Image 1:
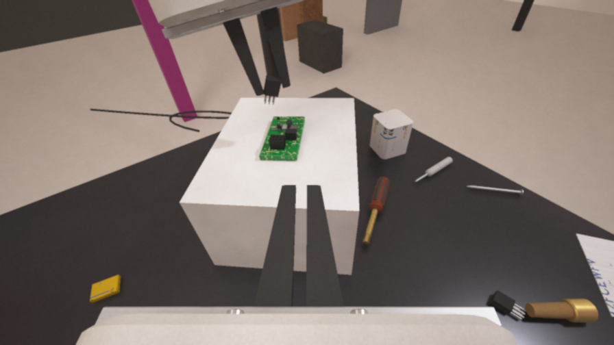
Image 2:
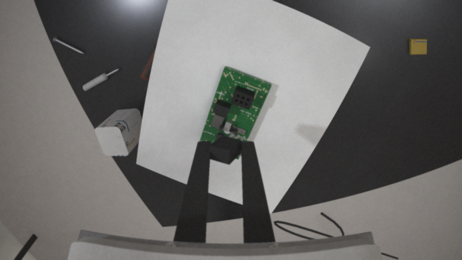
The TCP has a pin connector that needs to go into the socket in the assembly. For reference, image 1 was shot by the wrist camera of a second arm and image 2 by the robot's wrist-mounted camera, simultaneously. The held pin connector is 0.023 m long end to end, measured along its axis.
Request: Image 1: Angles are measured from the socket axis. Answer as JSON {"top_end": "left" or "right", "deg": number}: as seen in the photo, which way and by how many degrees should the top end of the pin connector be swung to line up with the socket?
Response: {"top_end": "left", "deg": 18}
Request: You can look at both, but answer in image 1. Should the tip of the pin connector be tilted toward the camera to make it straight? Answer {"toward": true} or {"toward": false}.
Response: {"toward": true}
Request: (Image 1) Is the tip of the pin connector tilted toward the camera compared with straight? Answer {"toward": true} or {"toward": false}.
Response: {"toward": false}
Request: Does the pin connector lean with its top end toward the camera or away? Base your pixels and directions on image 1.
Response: toward
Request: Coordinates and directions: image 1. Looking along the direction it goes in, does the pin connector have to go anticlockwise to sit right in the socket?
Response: No
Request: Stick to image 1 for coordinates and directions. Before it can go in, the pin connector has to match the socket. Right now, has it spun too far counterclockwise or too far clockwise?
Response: counterclockwise
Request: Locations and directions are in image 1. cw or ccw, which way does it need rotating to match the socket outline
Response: cw
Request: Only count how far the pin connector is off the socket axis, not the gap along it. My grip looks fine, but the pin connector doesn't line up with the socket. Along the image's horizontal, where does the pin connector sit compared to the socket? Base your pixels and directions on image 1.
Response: To the left of it.
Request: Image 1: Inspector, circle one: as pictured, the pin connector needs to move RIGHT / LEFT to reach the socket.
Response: Right
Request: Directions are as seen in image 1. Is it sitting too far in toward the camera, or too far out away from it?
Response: Too far out away from it
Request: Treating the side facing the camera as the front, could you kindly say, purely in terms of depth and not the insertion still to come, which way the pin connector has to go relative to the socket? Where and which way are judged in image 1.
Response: Toward the front
